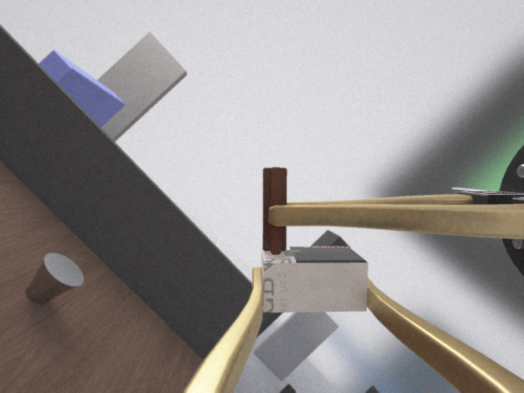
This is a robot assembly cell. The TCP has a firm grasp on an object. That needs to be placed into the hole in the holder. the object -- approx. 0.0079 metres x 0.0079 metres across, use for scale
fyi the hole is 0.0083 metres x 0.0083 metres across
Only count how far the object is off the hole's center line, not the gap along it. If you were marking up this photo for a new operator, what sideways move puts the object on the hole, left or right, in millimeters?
Right, 4.7 mm
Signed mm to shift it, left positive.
-4.7 mm
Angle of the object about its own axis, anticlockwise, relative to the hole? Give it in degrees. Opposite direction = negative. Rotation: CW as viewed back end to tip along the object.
0
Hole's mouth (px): (289, 252)
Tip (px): (274, 252)
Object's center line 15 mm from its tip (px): (275, 206)
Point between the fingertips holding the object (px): (268, 213)
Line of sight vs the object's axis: 77°
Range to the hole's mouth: 11.1 cm
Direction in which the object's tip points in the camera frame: [0.00, 1.00, 0.06]
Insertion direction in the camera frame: [0.00, 1.00, 0.08]
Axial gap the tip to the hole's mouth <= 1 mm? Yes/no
Yes
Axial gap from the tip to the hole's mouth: 0.2 mm
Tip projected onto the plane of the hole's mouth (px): (274, 252)
